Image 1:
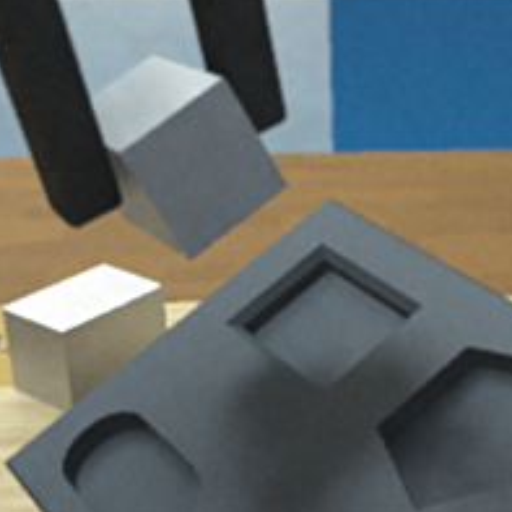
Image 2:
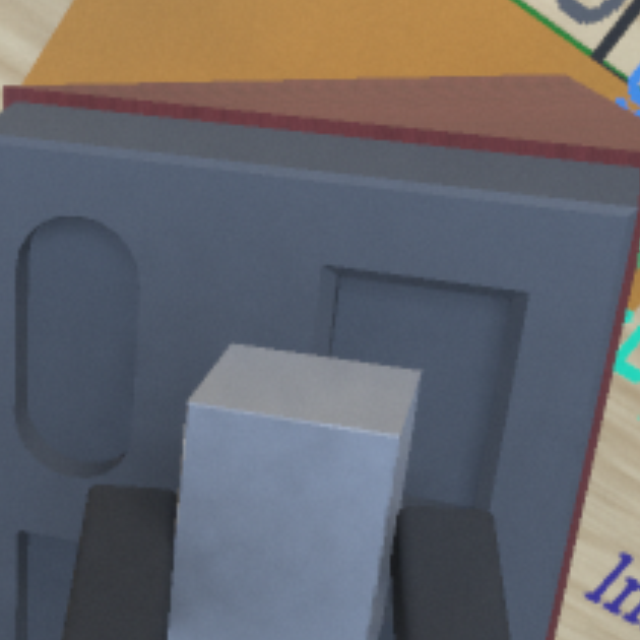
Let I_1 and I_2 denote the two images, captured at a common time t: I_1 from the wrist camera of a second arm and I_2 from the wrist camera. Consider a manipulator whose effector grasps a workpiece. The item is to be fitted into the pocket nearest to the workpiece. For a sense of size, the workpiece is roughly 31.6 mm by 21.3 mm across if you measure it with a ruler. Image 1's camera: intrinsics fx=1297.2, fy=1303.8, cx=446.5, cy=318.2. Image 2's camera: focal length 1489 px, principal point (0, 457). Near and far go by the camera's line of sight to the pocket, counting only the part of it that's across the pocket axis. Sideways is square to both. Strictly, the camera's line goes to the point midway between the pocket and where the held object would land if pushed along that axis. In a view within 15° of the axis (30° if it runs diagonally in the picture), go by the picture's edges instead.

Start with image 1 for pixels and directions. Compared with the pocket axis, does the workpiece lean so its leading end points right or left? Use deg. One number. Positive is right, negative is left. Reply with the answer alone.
+1

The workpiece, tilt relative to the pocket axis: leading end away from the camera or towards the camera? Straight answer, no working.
Towards

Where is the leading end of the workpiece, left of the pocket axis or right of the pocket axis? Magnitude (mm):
8 mm left

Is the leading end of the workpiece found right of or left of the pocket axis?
Left
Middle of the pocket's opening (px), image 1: (319, 314)
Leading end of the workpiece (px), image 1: (203, 204)
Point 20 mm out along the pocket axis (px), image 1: (274, 240)
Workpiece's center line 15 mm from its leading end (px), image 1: (159, 135)
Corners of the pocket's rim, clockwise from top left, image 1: (236, 320), (319, 252), (409, 308), (320, 385)
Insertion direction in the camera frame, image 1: [0.36, 0.69, 0.63]
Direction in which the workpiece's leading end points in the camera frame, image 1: [0.41, 0.74, 0.54]
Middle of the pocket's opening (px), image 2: (404, 405)
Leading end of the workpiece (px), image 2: (308, 485)
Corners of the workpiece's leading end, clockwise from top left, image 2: (232, 342), (421, 370), (382, 623), (206, 588)
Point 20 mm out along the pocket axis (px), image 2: (381, 471)
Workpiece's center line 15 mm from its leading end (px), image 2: (285, 534)
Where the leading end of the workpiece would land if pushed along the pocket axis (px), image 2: (355, 373)
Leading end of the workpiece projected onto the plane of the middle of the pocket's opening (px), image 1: (284, 330)

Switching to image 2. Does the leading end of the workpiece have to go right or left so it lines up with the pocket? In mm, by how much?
7 mm right

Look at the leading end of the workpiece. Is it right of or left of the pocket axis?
Left
